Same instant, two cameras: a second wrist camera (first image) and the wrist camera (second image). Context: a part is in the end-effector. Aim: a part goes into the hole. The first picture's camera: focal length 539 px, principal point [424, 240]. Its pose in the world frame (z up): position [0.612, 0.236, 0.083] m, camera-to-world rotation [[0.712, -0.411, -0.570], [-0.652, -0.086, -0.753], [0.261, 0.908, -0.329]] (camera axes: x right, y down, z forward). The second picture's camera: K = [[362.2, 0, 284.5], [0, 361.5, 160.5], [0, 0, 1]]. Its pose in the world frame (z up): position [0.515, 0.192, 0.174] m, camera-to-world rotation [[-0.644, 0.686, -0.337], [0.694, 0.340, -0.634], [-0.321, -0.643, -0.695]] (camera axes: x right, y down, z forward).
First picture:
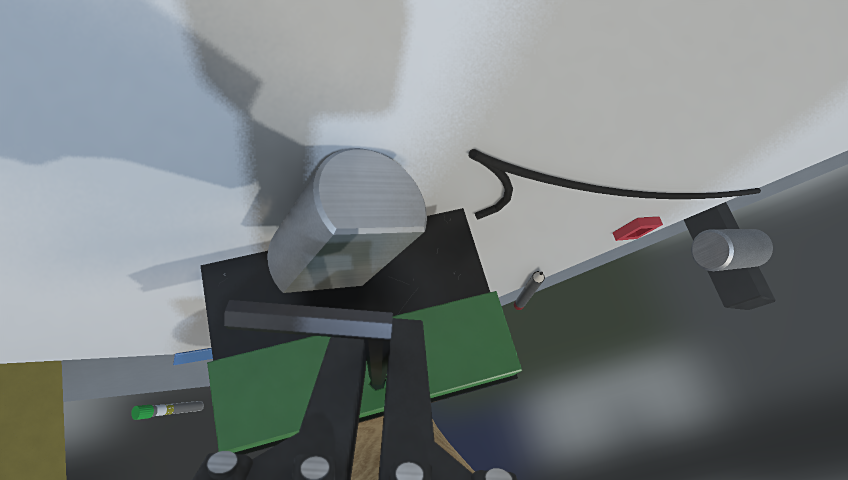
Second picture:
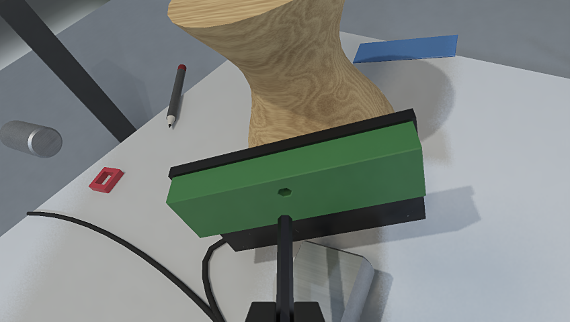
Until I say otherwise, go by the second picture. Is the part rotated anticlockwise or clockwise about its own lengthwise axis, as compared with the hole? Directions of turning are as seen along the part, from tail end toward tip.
clockwise
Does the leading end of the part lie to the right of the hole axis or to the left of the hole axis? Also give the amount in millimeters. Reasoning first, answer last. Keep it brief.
Tip at [284, 218], hole at [284, 192]
Gap along the axis ≈ 12.3 mm
Pushed straight in, it lands at [284, 192]
Its miss has a component of 0.0 px to the left
Scale that way ≈ 2.44 px/mm
Offset = 0.0 / 2.44 = 0.0 mm
=> 0.0 mm
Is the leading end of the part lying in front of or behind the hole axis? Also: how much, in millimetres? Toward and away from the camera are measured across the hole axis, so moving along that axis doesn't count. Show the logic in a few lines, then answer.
Tip at [284, 218], hole at [284, 192]
Gap along the axis ≈ 12.3 mm
Pushed straight in, it lands at [284, 192]
Its miss has a component of 0.0 px toward the viewer
Scale that way ≈ 1.5 px/mm
Offset = 0.0 / 1.5 = 0.0 mm
=> 0.0 mm
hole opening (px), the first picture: [377, 381]
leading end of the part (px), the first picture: [377, 377]
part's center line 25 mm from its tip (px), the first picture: [377, 366]
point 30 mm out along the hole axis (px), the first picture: [377, 369]
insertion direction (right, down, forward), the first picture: [-0.08, 0.36, 0.93]
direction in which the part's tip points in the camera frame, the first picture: [-0.08, 0.36, 0.93]
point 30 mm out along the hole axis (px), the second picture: [284, 260]
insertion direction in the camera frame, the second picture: [0.00, -0.73, 0.68]
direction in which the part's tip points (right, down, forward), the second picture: [0.00, -0.73, 0.68]
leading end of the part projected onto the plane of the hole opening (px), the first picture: [377, 381]
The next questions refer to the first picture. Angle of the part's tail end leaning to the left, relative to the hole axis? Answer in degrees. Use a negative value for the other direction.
0
